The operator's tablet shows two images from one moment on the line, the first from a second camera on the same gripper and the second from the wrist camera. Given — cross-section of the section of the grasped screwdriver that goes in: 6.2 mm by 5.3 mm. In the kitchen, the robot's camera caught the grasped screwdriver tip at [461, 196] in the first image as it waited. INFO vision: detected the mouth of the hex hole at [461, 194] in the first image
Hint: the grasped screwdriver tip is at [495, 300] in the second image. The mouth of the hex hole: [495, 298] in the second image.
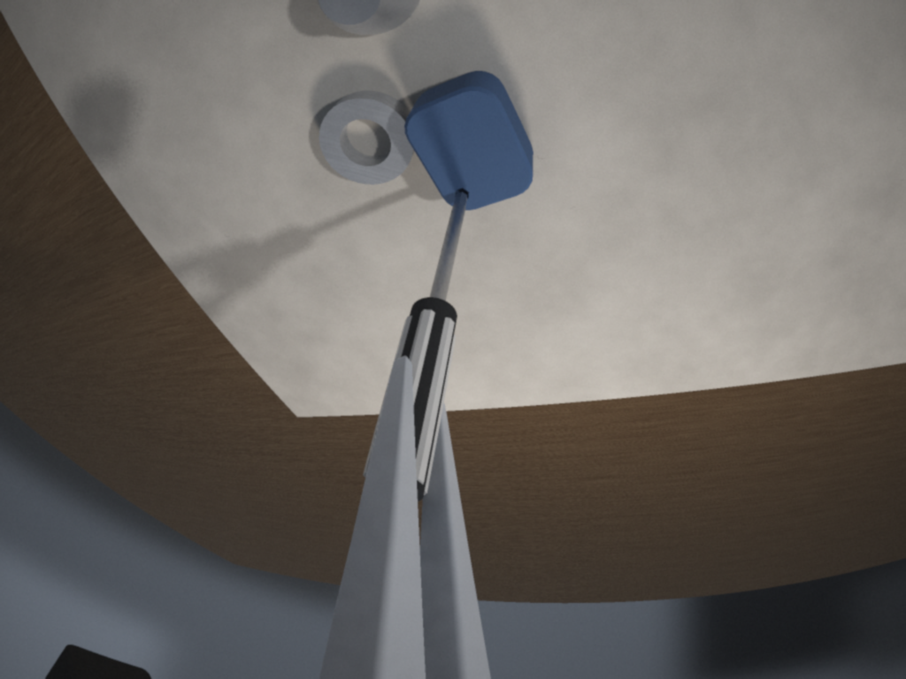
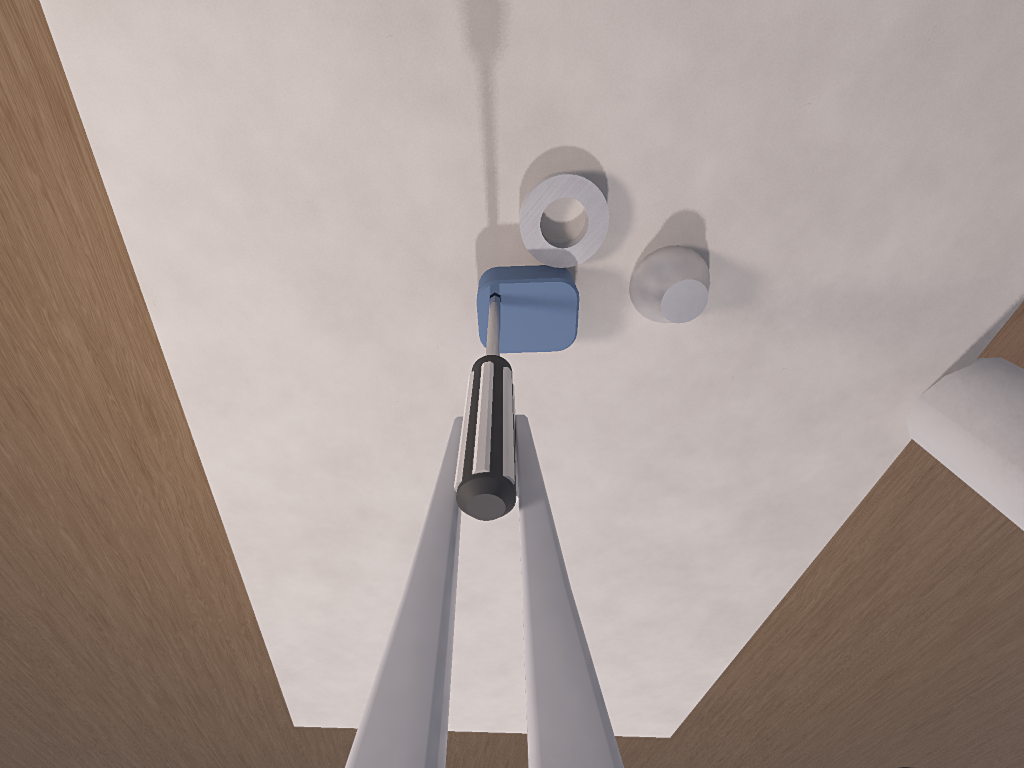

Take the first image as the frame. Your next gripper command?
It's lined up and straight, so slide it straight in.
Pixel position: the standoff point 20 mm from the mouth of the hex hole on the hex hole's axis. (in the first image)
[456, 217]
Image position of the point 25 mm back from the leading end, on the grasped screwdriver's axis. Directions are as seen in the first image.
[454, 226]
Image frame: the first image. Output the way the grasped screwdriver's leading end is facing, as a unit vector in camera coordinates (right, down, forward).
[0.15, -0.75, 0.65]
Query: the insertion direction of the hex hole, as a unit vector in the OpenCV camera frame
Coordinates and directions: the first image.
[0.15, -0.75, 0.65]
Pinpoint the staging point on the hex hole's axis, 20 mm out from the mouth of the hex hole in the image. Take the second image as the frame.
[494, 312]
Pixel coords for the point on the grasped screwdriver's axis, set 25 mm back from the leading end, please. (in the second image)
[494, 318]
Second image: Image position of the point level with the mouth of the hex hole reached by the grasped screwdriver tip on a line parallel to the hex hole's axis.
[495, 298]
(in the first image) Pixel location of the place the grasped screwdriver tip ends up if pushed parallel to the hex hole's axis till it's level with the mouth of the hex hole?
[462, 194]
